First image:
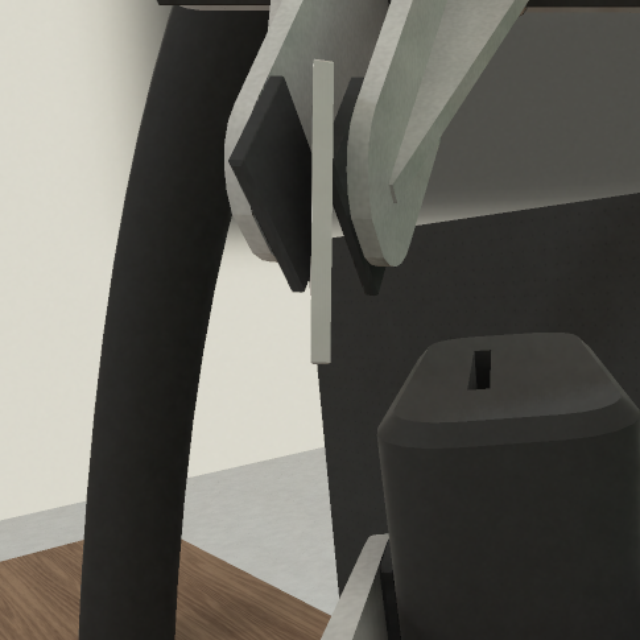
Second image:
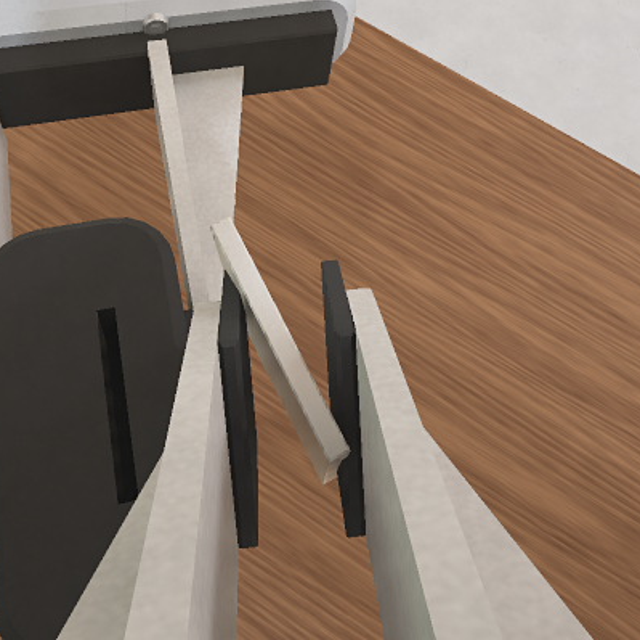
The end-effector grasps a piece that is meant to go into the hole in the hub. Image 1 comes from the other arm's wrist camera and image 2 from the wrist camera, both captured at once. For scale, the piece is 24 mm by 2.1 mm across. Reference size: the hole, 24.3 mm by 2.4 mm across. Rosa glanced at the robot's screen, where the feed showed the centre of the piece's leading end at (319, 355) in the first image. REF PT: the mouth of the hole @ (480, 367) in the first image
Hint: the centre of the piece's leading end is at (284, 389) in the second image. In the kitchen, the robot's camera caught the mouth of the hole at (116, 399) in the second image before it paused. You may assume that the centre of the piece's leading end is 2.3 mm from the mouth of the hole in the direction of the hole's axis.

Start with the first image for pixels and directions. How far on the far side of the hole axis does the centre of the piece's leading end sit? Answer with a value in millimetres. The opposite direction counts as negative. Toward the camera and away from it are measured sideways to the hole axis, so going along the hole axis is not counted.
7
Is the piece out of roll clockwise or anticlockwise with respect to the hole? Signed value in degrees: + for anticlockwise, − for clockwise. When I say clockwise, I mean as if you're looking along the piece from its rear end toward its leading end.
14.7
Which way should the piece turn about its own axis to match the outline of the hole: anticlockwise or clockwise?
clockwise
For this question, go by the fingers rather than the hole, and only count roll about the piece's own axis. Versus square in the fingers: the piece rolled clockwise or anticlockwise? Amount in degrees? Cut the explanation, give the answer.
anticlockwise, 22.6°
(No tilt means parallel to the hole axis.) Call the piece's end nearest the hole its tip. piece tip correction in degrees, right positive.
7.5
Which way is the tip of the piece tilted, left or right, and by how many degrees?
Left, 7.5 degrees
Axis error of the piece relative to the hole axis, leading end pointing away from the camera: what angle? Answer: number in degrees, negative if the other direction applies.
-5.0
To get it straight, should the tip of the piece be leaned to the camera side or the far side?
Lean it 5.0° to the far side.
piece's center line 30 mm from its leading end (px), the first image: (321, 108)
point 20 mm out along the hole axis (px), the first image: (467, 199)
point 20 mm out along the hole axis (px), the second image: (96, 345)
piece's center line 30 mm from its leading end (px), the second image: (277, 336)
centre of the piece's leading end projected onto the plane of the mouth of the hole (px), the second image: (283, 394)
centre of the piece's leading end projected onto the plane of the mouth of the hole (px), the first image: (321, 372)
